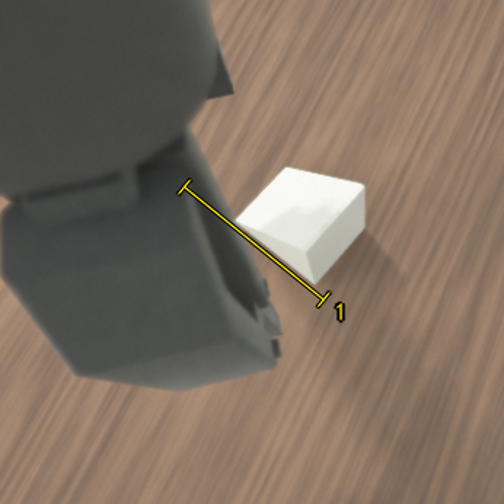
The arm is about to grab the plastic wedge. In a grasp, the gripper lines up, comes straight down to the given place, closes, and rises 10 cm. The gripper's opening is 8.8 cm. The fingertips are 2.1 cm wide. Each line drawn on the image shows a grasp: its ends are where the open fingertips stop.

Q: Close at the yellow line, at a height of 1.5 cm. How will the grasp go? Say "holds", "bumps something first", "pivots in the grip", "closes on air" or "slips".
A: slips
